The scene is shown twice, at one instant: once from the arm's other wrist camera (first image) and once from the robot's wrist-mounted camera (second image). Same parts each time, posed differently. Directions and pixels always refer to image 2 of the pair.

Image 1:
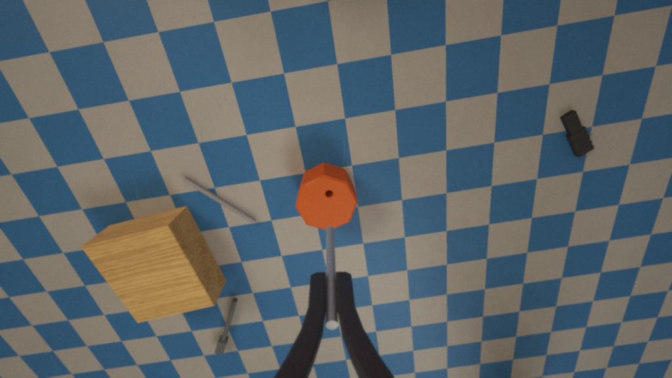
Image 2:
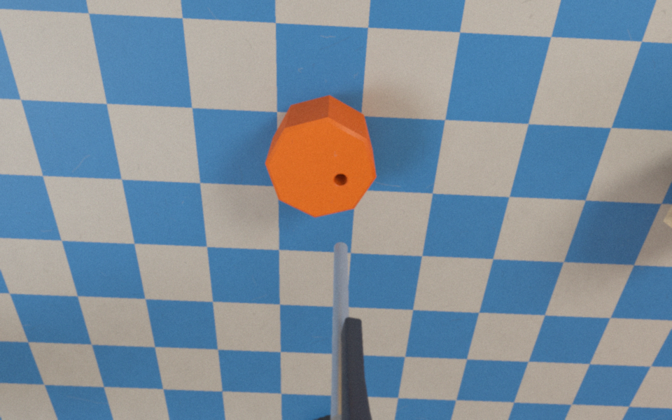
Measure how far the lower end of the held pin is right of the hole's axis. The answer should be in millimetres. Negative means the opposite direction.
0
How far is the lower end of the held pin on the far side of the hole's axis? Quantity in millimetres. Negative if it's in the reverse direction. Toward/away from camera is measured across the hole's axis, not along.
0
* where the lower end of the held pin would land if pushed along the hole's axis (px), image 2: (340, 180)

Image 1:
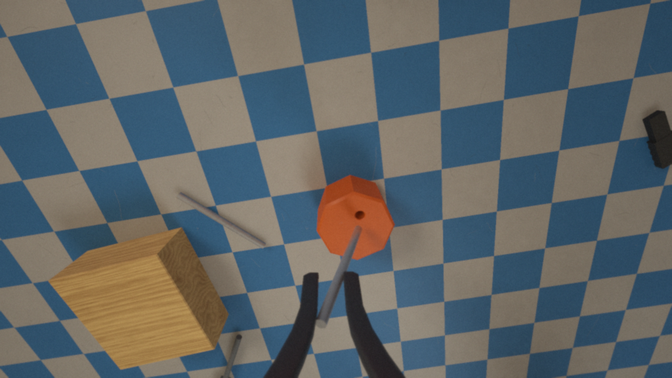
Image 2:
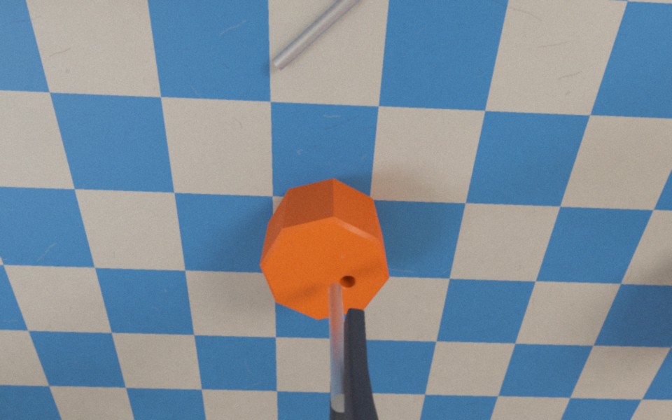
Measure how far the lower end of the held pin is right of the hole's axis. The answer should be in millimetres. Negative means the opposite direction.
-4
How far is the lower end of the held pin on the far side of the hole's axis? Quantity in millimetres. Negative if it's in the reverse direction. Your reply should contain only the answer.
-2
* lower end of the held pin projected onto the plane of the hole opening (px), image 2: (334, 277)

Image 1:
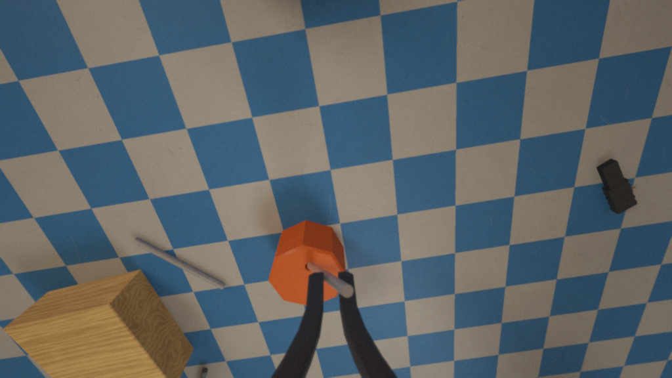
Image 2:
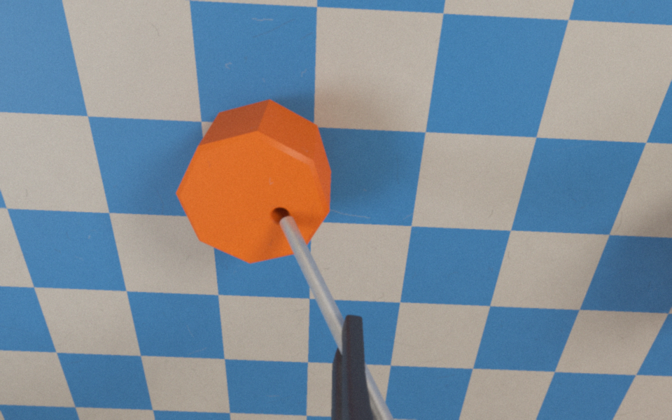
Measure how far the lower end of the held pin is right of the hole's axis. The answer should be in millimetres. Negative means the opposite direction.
+2
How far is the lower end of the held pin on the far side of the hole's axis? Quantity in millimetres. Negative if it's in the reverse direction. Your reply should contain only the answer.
0
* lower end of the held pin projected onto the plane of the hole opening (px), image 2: (286, 218)

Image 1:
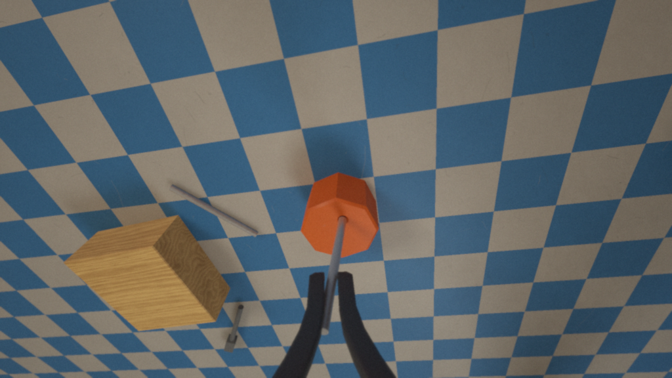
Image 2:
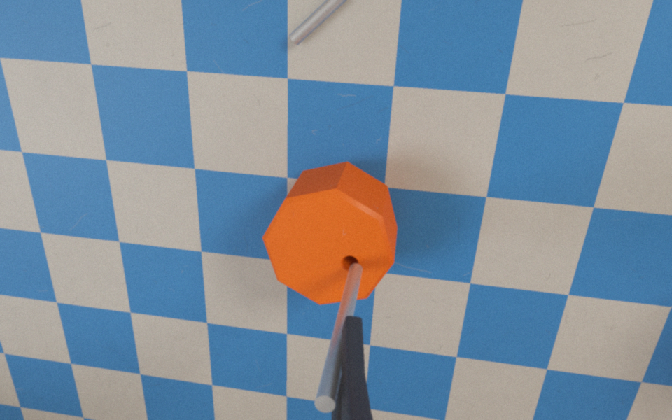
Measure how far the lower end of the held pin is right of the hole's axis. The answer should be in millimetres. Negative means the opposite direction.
+2
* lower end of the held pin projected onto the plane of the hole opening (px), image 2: (356, 265)

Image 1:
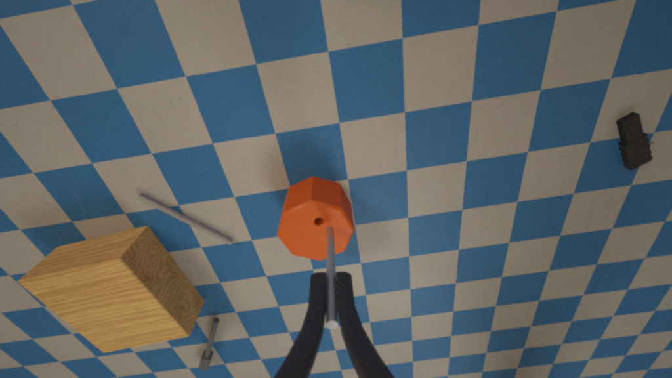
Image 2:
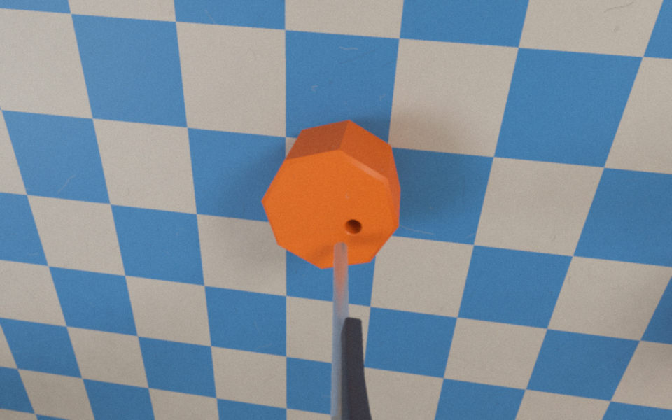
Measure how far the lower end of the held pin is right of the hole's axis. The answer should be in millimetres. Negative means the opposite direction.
-3
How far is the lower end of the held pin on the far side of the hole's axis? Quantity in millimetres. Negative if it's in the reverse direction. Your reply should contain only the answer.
+6
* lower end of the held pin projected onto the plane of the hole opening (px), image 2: (342, 240)
